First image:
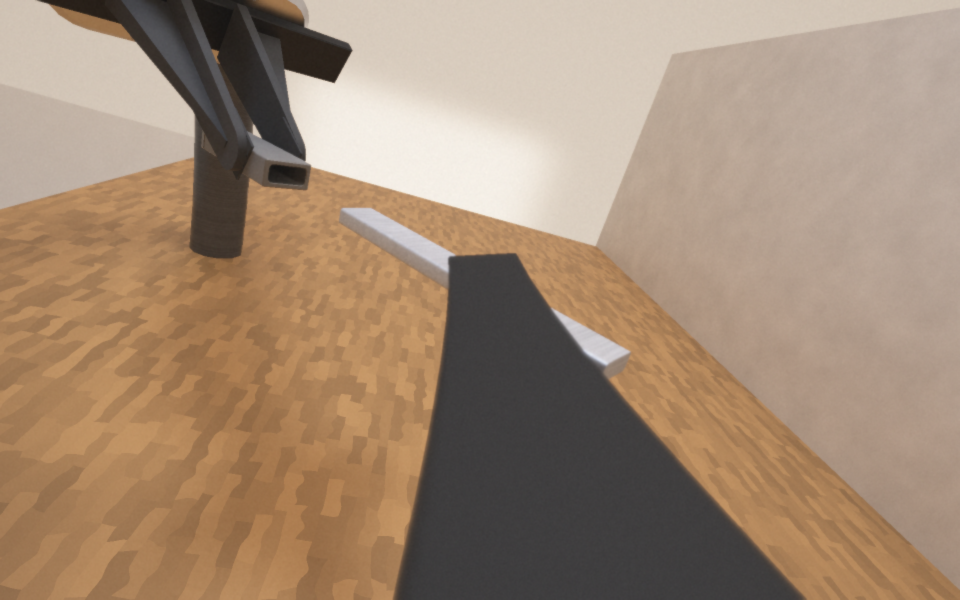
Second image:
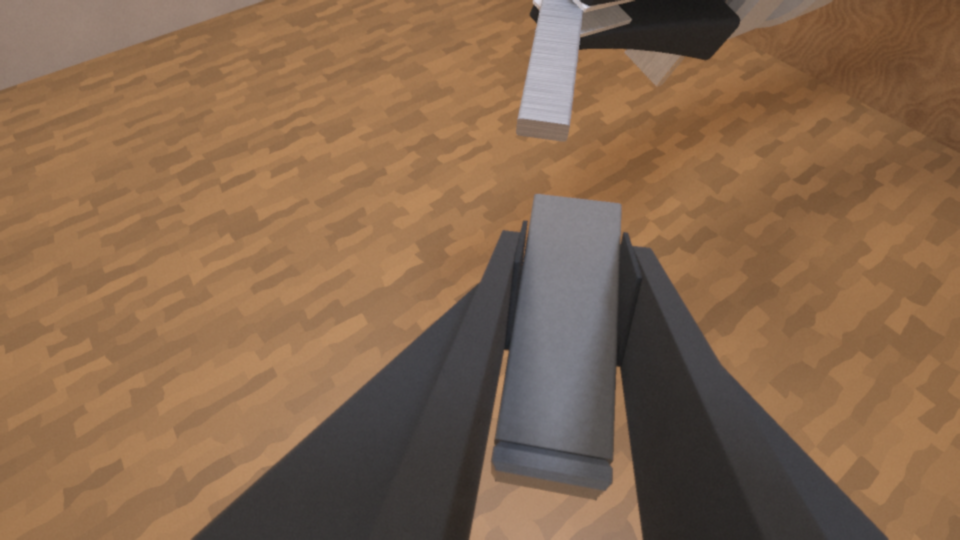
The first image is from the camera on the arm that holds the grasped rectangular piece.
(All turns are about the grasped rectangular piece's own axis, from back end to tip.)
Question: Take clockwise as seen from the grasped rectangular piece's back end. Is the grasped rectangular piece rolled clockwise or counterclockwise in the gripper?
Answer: clockwise
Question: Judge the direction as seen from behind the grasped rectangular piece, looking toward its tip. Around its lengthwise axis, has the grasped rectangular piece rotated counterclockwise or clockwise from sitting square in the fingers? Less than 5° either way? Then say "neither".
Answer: clockwise
